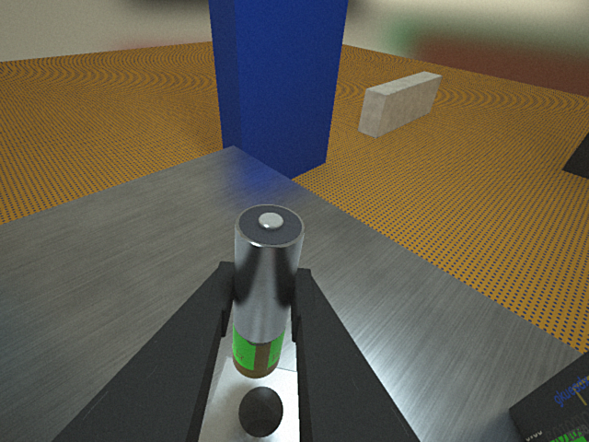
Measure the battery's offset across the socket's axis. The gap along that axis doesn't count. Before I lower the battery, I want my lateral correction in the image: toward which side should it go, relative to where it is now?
The right.

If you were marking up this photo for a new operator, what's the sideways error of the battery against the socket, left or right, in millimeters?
Left, 1.2 mm

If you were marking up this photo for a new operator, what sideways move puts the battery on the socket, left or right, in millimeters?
Right, 1.2 mm

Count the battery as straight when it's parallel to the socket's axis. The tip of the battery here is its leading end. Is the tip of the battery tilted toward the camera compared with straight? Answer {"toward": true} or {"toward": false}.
{"toward": true}

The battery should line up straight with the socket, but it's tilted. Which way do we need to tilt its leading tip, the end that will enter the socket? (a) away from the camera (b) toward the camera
a

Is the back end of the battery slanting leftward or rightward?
It slants rightward.

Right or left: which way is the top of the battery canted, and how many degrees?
Right, 5 degrees

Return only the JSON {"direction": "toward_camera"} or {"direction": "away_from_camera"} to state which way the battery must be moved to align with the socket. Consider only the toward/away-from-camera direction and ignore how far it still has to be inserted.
{"direction": "toward_camera"}
